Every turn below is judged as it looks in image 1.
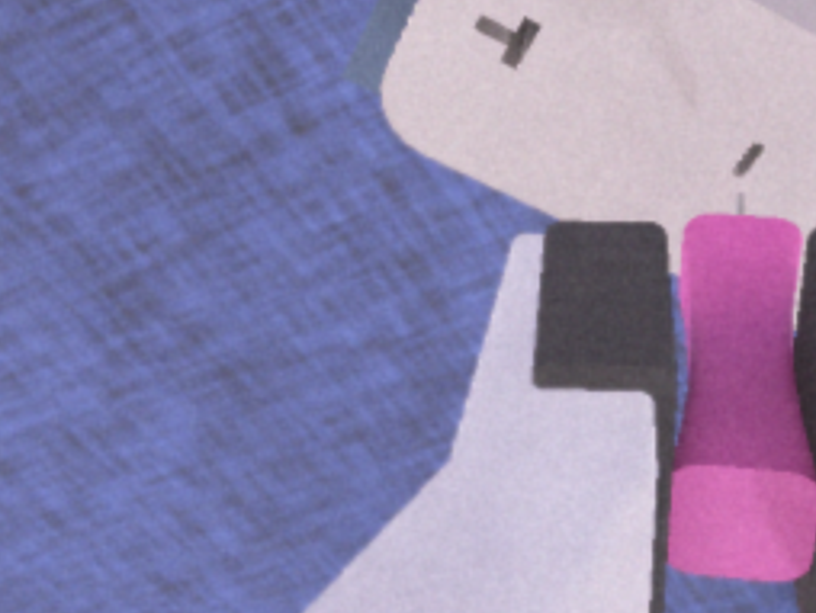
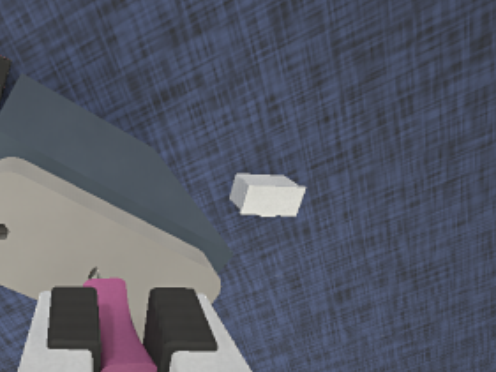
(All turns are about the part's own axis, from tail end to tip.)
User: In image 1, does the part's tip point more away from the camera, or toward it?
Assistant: away
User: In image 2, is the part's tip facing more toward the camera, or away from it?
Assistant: away
